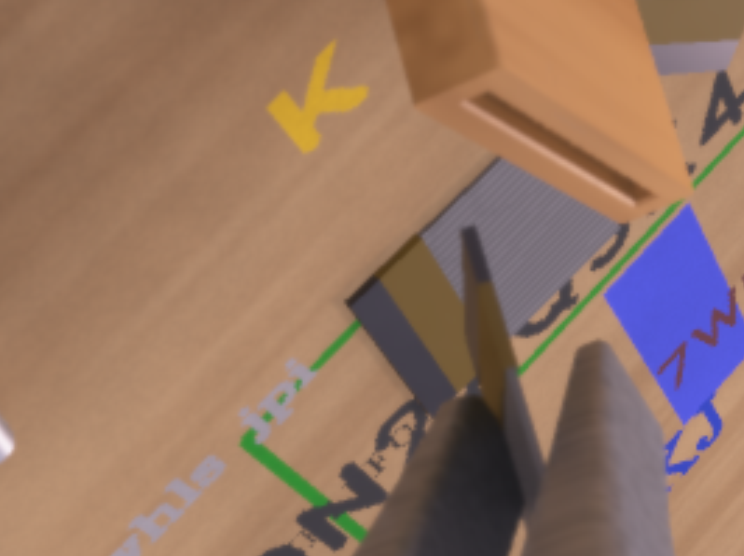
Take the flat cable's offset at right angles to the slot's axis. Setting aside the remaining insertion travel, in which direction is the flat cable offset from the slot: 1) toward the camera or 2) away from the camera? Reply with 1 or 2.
1

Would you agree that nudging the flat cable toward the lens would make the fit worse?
Yes

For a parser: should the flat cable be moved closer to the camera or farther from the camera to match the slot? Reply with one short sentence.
It should be moved farther from the camera.

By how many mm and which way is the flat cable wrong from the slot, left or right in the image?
9.6 mm left

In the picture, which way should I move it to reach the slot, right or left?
right

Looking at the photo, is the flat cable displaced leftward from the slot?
Yes

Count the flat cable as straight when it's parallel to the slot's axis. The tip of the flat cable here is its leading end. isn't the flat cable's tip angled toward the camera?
yes

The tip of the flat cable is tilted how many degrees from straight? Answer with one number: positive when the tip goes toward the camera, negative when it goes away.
+4°

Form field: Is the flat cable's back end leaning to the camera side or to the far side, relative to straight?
The back end leans 4° to the far side.
